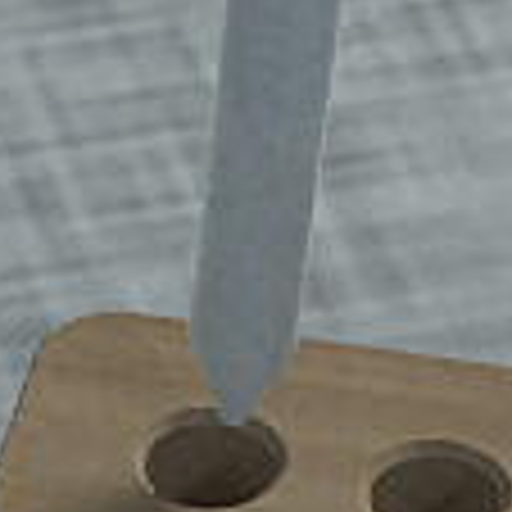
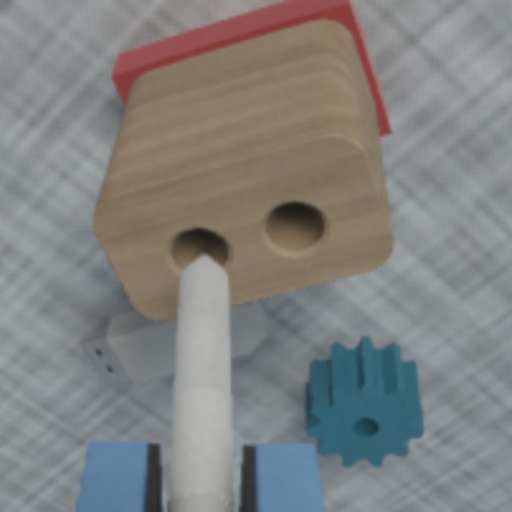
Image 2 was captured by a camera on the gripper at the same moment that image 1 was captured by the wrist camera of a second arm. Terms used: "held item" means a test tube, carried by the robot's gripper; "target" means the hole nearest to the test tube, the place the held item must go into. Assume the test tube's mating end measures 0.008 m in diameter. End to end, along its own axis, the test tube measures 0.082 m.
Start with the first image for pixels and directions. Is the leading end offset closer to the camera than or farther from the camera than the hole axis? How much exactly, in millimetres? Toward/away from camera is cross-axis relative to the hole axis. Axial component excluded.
farther, 1 mm
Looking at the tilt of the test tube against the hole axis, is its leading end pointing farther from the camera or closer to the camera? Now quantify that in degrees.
closer, 2°
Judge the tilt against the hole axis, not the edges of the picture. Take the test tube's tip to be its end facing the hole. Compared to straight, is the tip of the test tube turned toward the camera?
Yes
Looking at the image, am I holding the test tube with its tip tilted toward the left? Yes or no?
Yes
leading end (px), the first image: (232, 417)
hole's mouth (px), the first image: (209, 457)
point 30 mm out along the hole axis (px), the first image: (207, 116)
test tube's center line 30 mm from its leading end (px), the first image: (277, 62)
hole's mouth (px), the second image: (199, 255)
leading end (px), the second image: (204, 260)
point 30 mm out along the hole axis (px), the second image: (184, 371)
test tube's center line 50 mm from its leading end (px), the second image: (201, 457)
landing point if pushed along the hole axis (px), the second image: (205, 248)
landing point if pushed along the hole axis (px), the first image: (232, 452)
